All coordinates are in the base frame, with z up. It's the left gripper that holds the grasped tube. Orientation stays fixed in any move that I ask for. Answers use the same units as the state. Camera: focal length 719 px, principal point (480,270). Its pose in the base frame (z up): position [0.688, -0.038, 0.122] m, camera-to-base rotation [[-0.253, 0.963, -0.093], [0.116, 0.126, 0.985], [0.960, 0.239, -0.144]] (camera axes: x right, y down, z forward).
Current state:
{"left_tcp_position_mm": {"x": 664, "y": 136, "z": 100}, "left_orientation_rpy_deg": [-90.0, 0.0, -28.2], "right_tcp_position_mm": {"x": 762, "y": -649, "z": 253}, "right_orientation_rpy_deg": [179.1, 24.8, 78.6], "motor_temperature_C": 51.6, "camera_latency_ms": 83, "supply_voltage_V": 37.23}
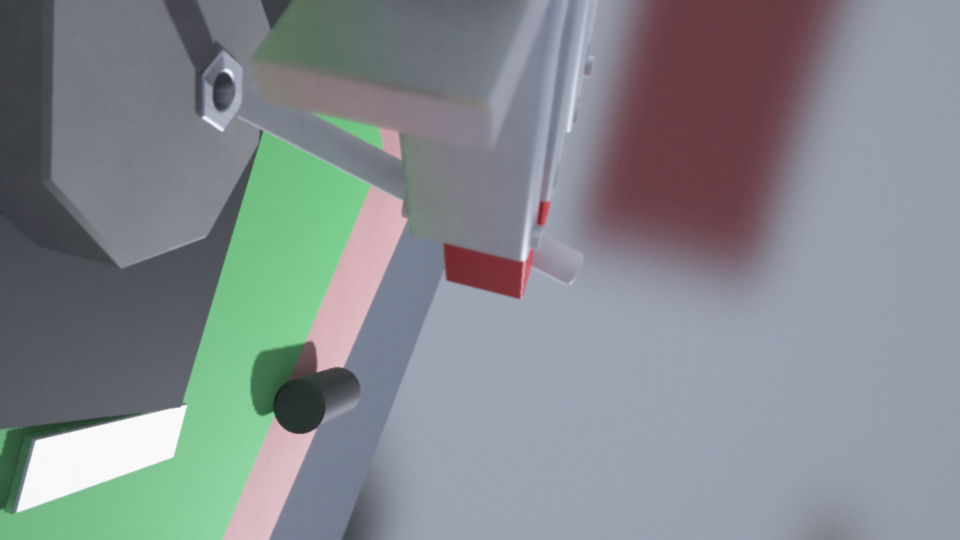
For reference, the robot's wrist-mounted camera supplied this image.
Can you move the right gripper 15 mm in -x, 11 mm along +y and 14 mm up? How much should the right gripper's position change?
{"x": -15, "y": 11, "z": 14}
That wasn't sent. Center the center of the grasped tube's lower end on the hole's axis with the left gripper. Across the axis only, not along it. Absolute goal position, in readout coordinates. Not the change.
{"x": 663, "y": 135, "z": 100}
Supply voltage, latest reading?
37.23 V
